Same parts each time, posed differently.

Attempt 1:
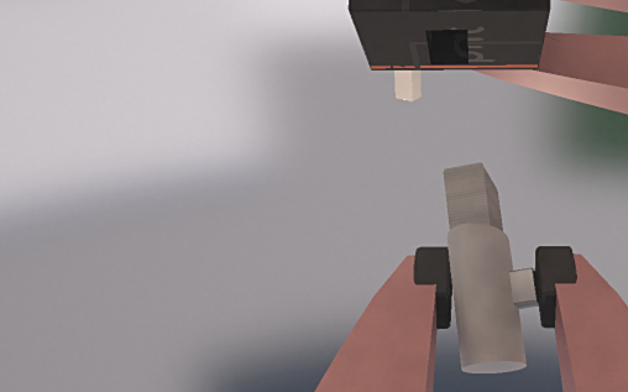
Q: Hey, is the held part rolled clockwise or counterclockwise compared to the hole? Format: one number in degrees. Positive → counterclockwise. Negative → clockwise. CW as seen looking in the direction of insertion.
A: 11

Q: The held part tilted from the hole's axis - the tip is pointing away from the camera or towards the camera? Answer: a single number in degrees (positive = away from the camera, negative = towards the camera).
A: 6

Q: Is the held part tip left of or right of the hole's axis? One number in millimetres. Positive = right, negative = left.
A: 5

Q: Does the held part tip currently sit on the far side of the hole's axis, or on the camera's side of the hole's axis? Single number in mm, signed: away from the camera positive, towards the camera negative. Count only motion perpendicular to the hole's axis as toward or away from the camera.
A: -2
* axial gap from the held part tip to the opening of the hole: 29 mm

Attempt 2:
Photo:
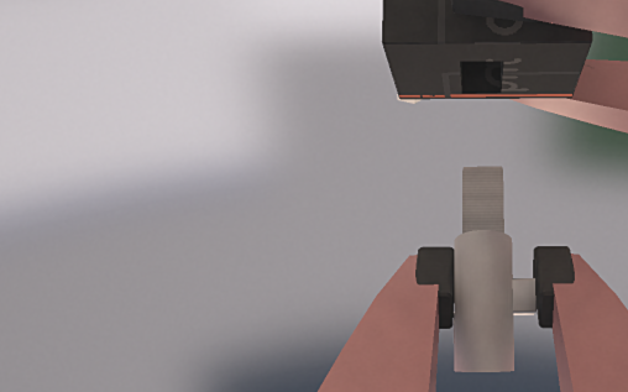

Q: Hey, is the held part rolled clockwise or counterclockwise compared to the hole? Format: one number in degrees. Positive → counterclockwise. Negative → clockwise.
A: 0

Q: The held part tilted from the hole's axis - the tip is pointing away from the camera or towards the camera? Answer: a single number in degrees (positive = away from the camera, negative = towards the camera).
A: 0

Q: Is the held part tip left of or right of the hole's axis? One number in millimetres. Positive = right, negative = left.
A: 0

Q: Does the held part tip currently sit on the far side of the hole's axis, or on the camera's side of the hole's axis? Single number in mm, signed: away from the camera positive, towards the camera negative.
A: 0
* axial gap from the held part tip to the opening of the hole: 21 mm

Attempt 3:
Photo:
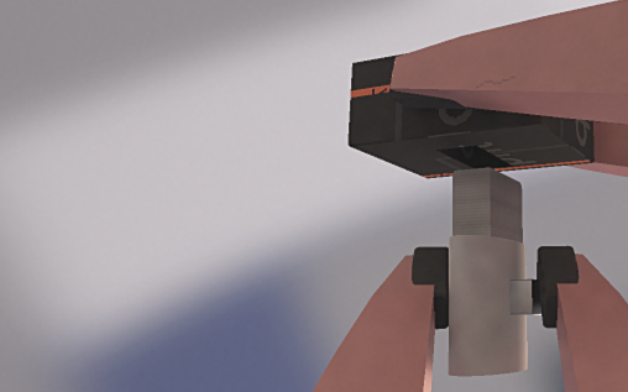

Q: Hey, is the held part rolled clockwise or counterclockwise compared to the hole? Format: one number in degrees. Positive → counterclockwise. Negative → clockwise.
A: -2

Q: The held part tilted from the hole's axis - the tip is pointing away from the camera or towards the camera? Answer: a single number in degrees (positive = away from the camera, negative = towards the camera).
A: -2

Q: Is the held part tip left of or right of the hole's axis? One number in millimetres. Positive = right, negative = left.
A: 2

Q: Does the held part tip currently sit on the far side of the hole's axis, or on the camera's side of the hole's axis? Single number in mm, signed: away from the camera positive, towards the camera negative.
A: 1
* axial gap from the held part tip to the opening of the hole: 3 mm

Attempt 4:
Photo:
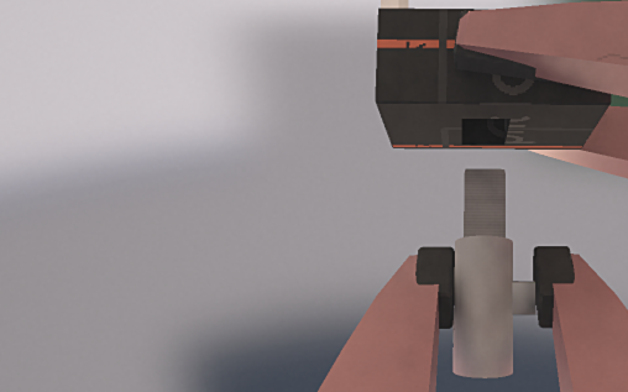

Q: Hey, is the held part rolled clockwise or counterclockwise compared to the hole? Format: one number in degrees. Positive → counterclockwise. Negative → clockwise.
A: 1

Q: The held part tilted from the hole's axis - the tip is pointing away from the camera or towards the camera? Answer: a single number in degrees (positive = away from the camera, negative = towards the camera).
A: -2

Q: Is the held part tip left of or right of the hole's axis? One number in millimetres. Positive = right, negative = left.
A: 0

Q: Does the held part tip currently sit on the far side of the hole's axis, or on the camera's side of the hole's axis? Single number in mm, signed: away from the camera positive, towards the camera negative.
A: 10
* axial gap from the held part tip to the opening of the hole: 6 mm

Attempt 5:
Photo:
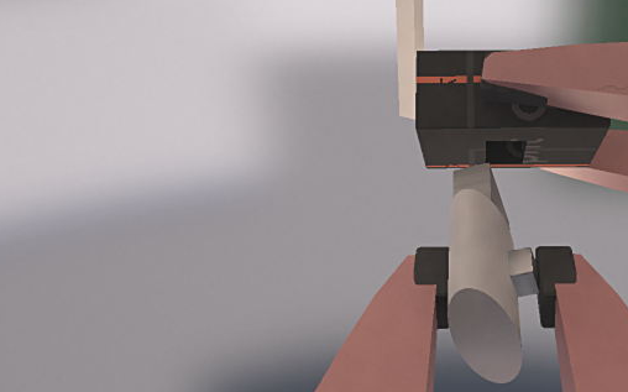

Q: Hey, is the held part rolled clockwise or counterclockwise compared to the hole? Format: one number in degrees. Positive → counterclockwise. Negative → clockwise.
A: 15

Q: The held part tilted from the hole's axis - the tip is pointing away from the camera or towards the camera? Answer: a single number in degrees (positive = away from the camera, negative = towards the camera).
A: 35

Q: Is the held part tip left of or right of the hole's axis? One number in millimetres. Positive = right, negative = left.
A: -5

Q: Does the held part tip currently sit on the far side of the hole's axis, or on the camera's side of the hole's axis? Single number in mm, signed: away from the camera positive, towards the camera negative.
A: -4
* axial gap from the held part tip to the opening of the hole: 10 mm

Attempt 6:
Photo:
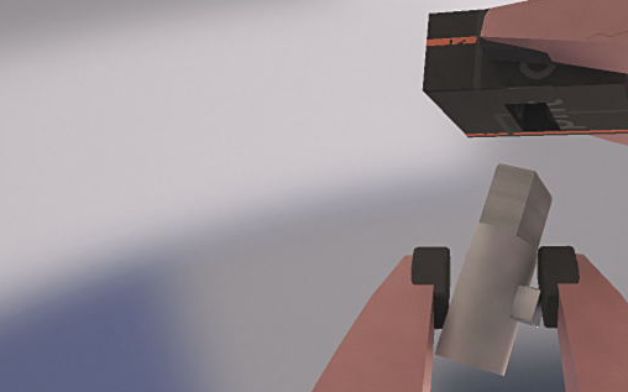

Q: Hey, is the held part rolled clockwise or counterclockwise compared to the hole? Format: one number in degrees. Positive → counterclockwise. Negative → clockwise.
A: 1

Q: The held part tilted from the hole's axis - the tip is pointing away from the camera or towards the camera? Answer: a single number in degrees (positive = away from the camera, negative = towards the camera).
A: 1

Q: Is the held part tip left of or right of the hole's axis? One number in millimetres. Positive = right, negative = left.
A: -1

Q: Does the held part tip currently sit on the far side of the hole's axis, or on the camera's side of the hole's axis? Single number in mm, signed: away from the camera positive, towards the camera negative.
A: -4
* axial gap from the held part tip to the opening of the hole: 14 mm

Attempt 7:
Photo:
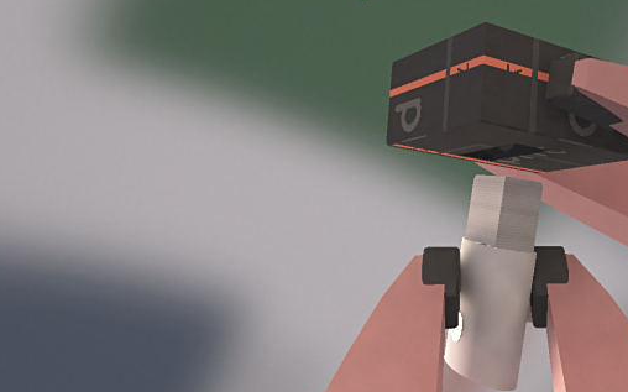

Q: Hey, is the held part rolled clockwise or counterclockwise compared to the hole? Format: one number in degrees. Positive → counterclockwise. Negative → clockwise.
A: 16

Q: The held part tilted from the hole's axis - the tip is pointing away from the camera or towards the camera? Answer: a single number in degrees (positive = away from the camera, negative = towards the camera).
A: -7

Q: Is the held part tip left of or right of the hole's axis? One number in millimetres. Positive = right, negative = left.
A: 1

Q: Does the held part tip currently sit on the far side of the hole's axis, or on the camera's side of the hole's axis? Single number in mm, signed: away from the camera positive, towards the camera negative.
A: 2
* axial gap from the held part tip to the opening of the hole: 5 mm

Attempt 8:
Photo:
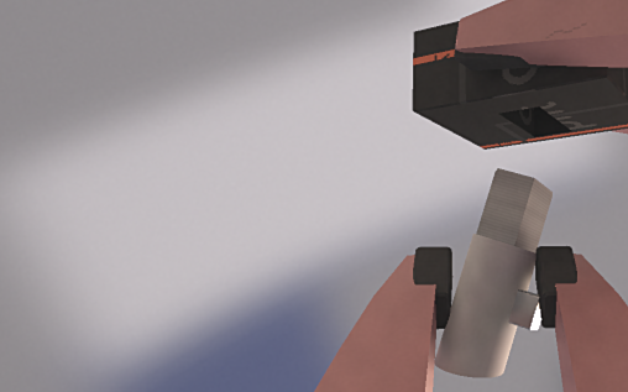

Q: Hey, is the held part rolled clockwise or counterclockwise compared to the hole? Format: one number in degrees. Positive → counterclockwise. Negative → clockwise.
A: -11

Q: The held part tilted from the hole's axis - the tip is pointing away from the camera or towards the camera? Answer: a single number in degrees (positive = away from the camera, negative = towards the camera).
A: -7

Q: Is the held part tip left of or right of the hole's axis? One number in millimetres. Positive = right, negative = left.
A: -2

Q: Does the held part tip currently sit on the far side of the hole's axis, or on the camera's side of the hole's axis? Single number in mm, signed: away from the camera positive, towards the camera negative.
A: -1
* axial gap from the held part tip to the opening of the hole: 12 mm
